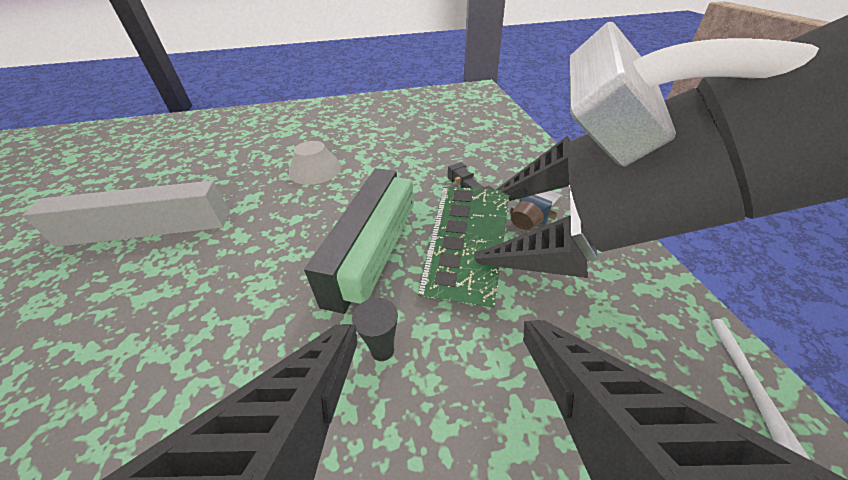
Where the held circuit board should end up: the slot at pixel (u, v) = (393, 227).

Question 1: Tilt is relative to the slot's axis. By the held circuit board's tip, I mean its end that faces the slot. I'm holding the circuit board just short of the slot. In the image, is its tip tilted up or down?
Down

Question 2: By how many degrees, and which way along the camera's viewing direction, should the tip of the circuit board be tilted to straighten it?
3° toward the camera

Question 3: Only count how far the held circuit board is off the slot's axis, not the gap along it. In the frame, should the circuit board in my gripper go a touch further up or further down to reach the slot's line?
up
